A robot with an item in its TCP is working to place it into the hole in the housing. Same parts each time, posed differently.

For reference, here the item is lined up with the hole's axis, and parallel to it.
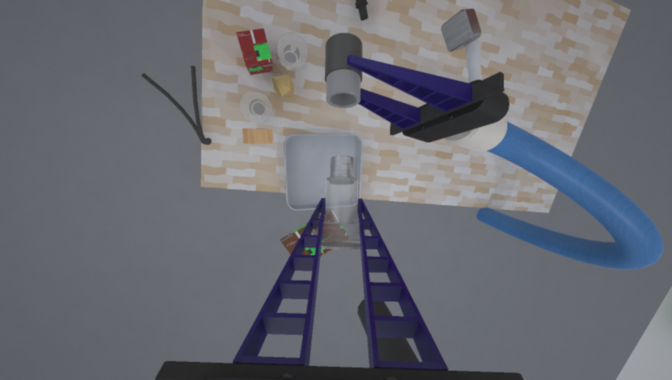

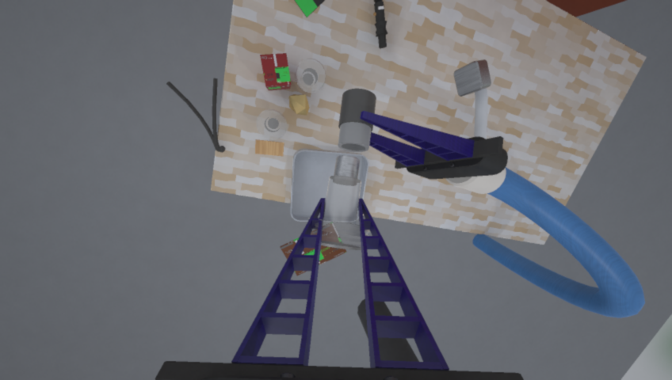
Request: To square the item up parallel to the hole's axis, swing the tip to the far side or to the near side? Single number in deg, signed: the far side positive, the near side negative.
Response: -2
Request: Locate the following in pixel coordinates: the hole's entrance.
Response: [353, 147]
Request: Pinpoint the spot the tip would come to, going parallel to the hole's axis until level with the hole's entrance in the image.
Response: [350, 140]
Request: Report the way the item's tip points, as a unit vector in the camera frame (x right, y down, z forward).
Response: [0.14, -0.98, 0.14]

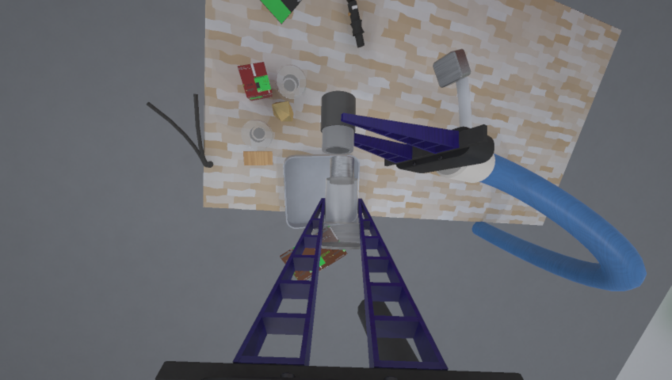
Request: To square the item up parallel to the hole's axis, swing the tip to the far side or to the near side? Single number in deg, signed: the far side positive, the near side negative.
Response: 0
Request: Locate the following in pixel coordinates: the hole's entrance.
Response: [337, 150]
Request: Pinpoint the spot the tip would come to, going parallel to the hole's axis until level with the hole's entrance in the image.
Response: [342, 144]
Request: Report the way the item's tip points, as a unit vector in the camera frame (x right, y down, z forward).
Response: [0.02, -0.99, 0.11]

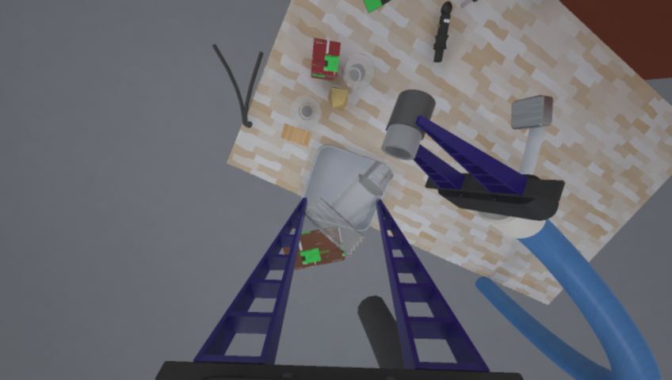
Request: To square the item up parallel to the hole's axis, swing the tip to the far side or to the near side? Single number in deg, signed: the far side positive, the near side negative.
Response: -4
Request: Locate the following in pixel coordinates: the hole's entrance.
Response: [397, 152]
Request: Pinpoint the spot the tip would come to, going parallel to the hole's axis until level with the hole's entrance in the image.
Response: [391, 150]
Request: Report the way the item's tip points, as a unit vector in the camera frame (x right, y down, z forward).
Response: [0.67, -0.74, 0.10]

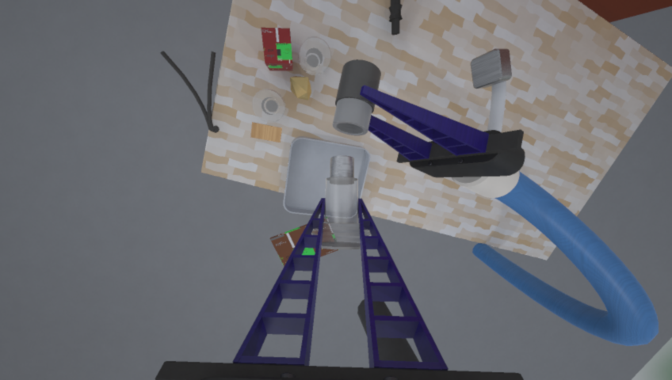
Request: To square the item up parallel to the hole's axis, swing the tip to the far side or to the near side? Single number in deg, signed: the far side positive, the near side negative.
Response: -1
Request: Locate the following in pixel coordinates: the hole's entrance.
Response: [349, 129]
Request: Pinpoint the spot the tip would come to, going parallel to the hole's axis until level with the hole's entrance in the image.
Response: [347, 131]
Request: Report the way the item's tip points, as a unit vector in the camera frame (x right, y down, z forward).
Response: [0.02, -0.99, 0.11]

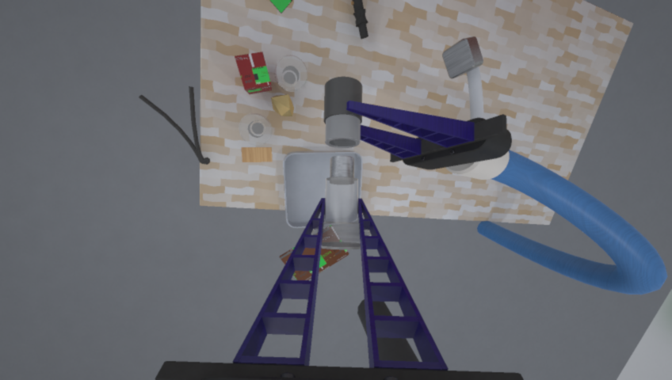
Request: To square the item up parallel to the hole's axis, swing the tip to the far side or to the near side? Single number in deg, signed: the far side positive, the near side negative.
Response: 0
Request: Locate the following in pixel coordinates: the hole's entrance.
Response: [342, 143]
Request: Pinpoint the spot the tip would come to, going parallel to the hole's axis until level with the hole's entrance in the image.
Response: [342, 143]
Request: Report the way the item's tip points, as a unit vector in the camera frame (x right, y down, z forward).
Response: [0.02, -0.99, 0.11]

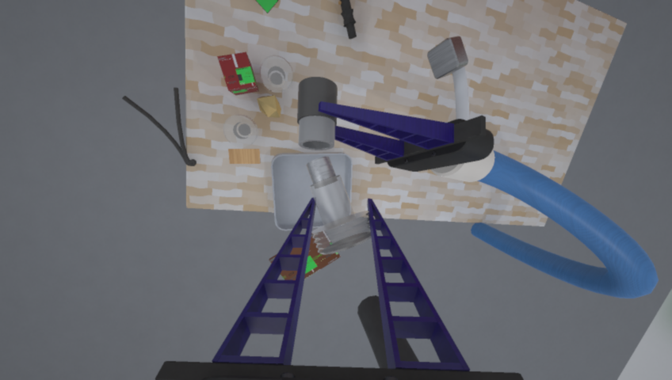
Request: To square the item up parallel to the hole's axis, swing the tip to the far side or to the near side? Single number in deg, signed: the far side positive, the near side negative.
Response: +2
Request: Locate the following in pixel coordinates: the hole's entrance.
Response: [316, 145]
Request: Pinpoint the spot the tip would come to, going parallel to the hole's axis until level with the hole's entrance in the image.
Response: [317, 146]
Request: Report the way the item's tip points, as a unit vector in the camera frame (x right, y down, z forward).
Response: [-0.35, -0.94, 0.03]
